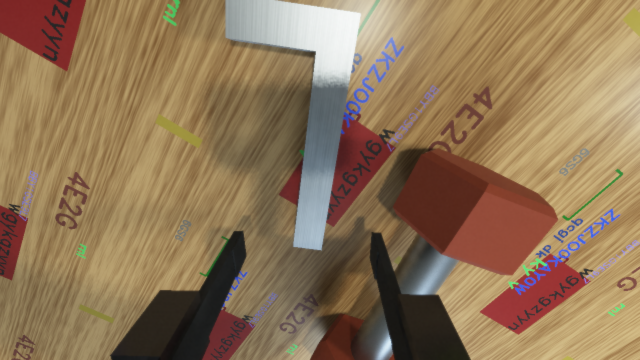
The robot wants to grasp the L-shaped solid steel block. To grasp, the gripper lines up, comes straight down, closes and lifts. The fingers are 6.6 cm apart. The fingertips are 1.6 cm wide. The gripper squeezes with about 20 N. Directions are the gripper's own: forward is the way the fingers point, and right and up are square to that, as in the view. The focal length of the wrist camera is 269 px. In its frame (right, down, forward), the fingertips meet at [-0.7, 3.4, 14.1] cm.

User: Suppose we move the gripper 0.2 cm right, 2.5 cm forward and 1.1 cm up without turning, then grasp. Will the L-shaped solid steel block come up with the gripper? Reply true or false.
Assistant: true
